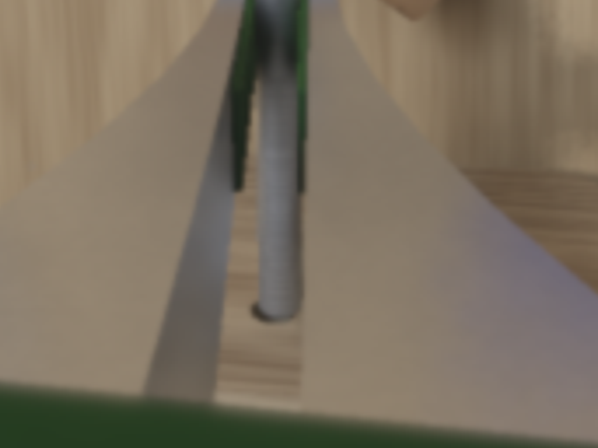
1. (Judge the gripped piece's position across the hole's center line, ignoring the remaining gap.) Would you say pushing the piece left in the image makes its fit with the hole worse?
No
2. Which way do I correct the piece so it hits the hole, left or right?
left
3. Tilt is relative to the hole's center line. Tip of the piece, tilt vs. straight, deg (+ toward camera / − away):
-3°
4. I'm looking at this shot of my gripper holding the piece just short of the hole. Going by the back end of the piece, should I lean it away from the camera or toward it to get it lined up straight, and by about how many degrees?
Away from the camera, 3°
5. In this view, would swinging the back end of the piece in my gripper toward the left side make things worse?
Yes
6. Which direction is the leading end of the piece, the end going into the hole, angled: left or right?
right
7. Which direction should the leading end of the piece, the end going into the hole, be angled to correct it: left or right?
left
